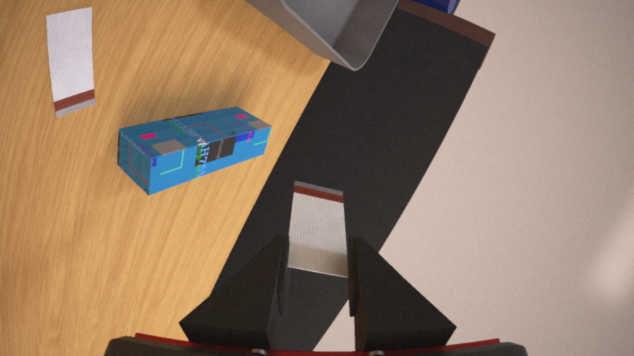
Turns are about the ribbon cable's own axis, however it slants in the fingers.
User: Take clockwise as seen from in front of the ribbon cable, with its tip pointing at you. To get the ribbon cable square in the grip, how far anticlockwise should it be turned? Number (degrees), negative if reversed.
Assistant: -15
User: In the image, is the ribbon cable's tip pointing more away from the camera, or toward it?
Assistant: away
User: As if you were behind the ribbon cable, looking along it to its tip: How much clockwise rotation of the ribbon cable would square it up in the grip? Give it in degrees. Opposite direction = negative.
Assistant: -15
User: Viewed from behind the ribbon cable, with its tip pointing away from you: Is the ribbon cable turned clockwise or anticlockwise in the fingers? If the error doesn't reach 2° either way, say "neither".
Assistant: clockwise
